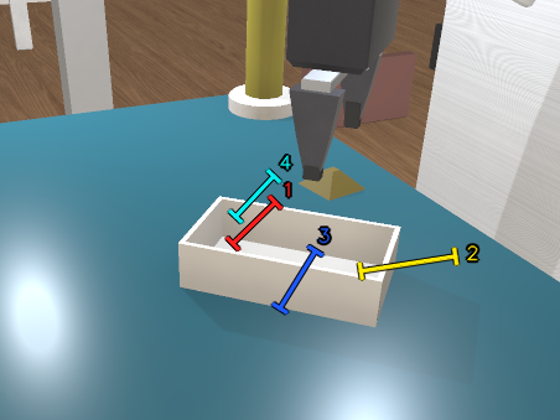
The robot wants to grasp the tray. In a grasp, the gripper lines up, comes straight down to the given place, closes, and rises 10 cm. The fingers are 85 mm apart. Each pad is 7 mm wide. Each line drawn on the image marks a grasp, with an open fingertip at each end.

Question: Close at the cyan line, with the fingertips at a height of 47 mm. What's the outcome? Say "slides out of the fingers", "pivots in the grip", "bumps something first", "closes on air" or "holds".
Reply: closes on air
